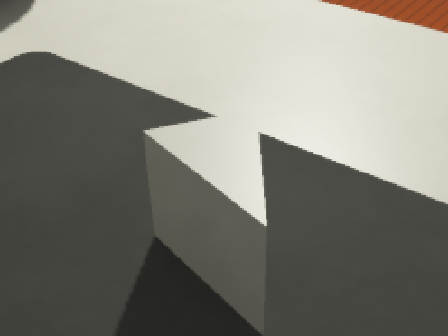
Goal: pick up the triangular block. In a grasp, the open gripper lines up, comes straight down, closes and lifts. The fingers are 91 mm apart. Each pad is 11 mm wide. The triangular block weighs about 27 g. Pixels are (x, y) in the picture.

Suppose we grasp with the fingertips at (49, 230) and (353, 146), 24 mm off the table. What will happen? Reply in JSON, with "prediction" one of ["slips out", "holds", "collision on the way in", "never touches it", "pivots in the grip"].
{"prediction": "holds"}
